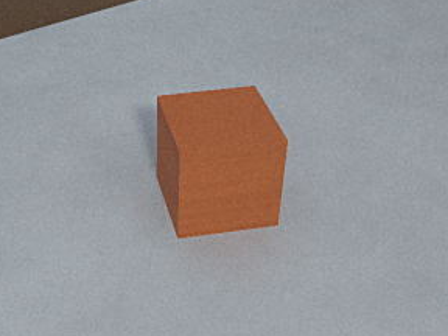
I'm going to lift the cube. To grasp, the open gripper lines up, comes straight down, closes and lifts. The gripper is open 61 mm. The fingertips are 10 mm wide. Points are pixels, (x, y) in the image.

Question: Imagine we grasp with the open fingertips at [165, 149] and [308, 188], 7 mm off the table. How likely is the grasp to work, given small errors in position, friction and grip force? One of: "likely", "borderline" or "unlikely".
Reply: unlikely
